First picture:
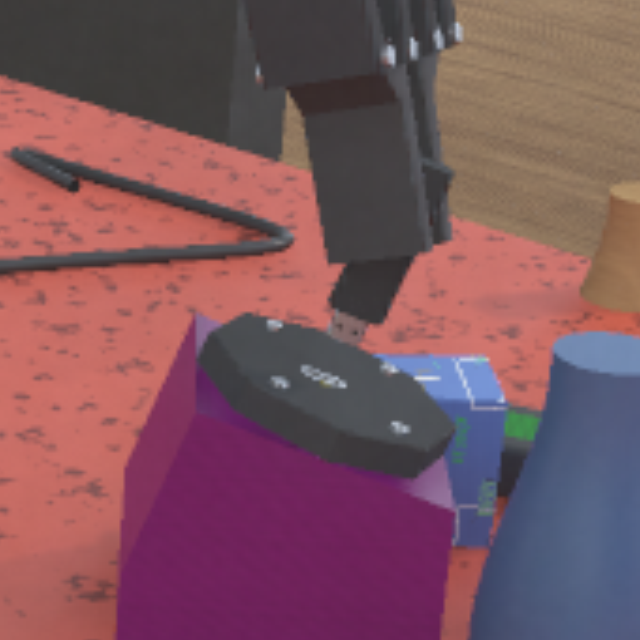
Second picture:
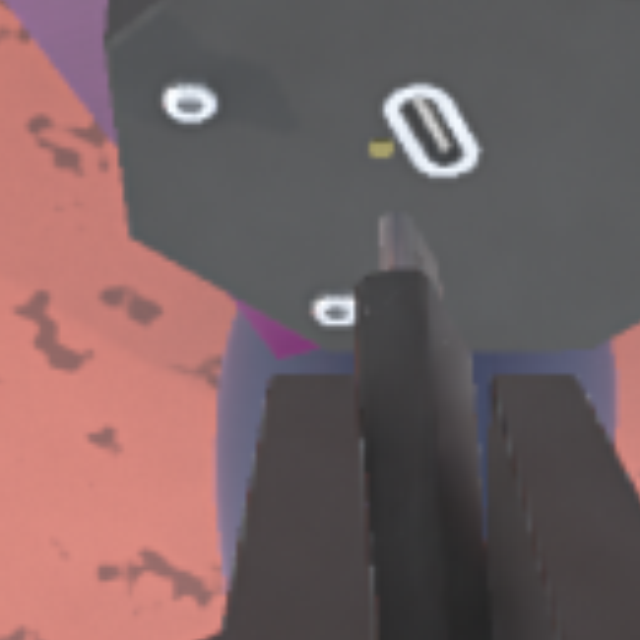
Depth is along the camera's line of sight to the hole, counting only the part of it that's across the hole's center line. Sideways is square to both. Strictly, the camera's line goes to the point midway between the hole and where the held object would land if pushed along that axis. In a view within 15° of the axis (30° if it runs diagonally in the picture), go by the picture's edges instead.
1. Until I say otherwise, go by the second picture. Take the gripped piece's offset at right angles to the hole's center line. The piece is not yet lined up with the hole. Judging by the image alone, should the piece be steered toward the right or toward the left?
Toward the right
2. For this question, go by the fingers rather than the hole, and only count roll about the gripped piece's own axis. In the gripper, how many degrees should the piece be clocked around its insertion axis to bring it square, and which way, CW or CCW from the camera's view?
21° CW
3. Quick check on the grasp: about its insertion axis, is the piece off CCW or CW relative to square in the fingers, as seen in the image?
CCW
